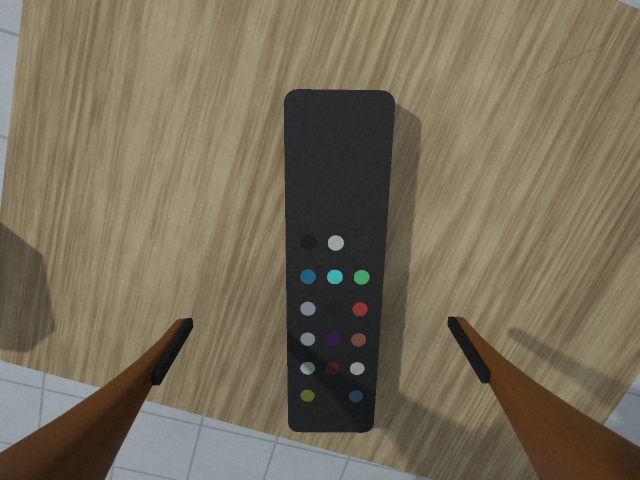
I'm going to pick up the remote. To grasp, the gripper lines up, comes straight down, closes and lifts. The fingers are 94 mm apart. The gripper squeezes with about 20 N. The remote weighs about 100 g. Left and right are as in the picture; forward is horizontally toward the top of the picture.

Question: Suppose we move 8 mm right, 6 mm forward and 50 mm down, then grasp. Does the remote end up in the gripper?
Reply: Yes.

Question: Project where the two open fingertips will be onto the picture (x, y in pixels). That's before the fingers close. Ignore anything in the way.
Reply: (239, 260) and (434, 259)

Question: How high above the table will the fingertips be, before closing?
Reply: 2 mm

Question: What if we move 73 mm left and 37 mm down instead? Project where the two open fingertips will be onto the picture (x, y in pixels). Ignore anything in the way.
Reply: (58, 281) and (263, 280)

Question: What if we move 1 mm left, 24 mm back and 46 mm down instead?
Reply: (223, 318) and (413, 317)

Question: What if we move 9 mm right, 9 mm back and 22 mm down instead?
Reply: (230, 315) and (449, 314)
